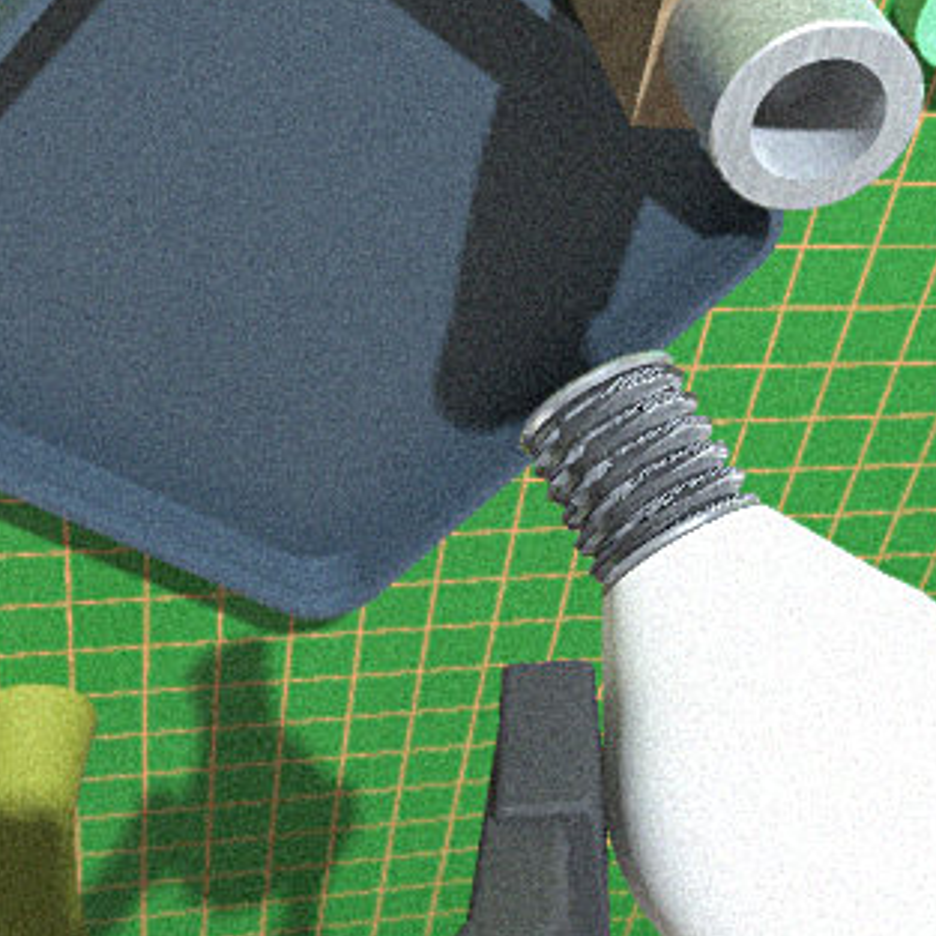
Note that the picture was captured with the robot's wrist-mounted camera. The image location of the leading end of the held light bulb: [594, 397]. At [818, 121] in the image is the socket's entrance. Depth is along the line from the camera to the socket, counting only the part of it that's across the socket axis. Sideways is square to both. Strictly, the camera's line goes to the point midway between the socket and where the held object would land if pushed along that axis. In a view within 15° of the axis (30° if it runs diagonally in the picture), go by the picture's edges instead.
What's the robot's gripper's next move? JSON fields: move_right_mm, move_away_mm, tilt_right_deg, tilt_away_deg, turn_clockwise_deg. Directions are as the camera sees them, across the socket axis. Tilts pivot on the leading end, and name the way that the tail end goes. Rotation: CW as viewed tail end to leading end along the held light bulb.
{"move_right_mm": 34.7, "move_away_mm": 22.2, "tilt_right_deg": -6, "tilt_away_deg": -28, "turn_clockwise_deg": 0}
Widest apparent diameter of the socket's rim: 146 px
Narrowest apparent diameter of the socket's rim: 109 px
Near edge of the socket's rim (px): [797, 68]
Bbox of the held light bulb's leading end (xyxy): [521, 350, 665, 443]
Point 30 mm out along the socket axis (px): [915, 267]
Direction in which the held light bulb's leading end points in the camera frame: [-0.47, -0.79, 0.39]
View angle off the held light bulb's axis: 73°

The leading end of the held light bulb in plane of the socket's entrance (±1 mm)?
No
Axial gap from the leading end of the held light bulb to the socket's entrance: 48.2 mm
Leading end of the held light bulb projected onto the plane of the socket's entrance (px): [498, 121]
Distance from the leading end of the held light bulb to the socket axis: 41.2 mm
